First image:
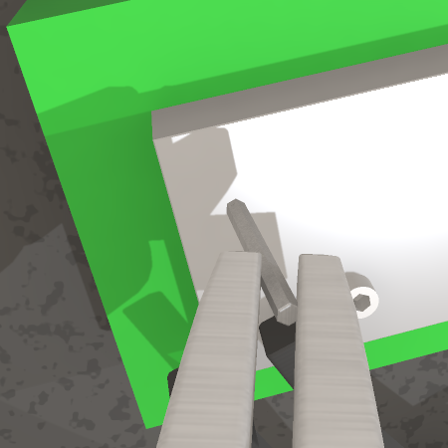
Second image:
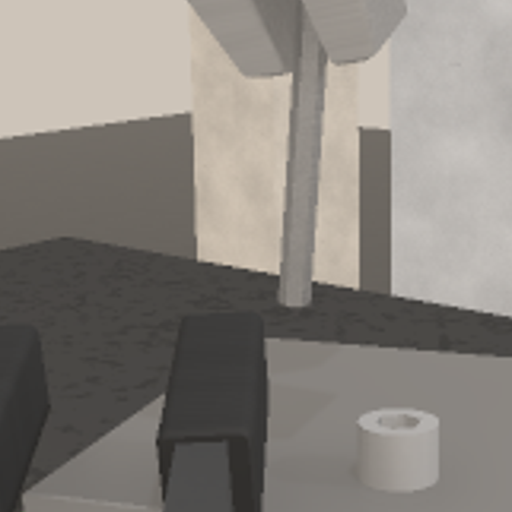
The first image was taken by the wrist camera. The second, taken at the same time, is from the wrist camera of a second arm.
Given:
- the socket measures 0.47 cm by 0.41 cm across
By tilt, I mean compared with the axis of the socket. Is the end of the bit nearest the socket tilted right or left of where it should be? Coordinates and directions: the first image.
left
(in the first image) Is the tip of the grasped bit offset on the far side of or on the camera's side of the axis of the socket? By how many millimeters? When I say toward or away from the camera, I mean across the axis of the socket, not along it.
camera's side, 34 mm
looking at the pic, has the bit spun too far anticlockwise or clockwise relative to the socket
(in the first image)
clockwise
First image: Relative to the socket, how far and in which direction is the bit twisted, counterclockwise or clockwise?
It's twisted 13.2° clockwise.
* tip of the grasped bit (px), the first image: (235, 207)
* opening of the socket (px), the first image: (361, 302)
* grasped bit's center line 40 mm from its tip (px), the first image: (284, 305)
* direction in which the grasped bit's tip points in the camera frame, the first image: [-0.27, -0.41, 0.87]
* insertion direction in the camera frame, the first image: [-0.19, -0.43, 0.88]
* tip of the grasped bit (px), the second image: (294, 304)
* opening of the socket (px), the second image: (398, 421)
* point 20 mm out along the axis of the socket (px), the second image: (398, 226)
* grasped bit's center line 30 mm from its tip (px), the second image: (309, 64)
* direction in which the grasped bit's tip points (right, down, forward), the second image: [-0.07, 0.97, 0.24]
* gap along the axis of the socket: 3 mm
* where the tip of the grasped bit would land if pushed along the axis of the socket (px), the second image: (294, 327)
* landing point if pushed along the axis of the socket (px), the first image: (233, 201)
